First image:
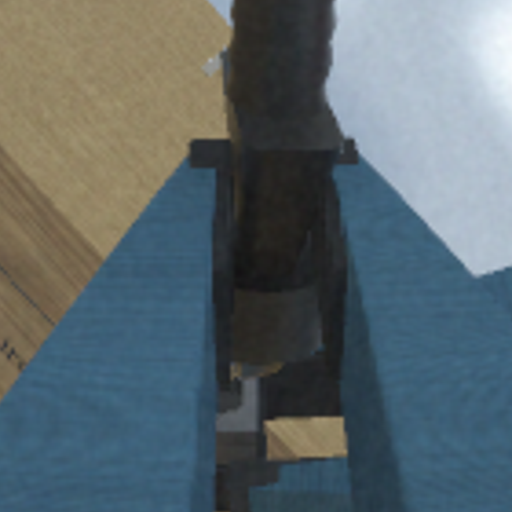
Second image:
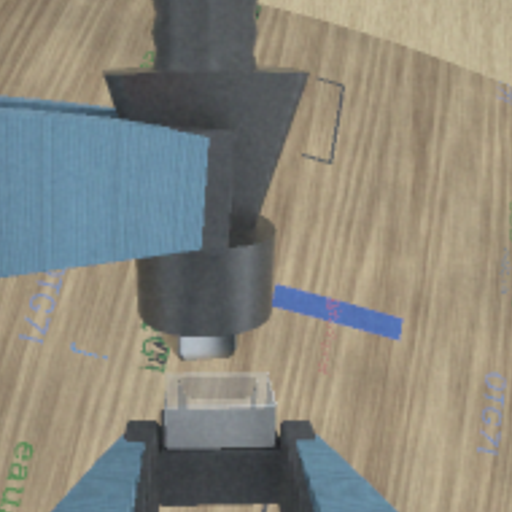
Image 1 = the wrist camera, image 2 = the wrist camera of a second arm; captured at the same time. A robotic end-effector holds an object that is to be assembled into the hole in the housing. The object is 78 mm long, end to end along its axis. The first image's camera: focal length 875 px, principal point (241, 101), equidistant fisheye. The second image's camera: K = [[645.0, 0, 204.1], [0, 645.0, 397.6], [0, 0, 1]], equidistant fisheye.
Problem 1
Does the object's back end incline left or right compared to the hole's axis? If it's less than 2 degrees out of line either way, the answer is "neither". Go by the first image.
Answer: Right
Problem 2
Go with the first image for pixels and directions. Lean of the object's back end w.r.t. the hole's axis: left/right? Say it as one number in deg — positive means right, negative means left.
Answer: +4
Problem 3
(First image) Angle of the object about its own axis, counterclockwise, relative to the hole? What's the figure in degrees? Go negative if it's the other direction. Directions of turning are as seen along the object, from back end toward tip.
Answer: +8
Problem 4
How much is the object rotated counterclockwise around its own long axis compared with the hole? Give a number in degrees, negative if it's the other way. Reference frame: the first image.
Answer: +8
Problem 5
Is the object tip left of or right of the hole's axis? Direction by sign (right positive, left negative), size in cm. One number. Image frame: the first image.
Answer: +0.7
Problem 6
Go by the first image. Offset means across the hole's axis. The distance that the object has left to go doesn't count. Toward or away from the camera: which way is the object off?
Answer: Toward the camera
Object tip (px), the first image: (254, 353)
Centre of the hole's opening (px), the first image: (217, 385)
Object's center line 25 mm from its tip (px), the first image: (264, 239)
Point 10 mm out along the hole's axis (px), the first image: (215, 347)
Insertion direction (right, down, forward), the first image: [0.02, 0.89, 0.46]
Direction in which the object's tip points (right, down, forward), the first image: [-0.06, 0.89, 0.46]
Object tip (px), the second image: (204, 349)
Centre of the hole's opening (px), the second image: (218, 387)
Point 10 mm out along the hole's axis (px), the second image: (219, 342)
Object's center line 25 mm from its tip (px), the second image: (204, 221)
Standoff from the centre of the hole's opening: 1.2 cm
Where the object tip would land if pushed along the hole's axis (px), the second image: (203, 404)
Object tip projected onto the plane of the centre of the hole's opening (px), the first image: (254, 398)
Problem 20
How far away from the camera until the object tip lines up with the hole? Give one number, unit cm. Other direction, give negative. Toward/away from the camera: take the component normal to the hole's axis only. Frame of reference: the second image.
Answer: +0.7
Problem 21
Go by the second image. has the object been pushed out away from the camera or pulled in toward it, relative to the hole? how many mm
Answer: pulled in toward the camera, 7 mm
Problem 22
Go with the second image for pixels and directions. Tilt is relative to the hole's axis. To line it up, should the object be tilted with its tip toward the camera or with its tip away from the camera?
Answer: Tilt it 4° with its tip toward the camera.
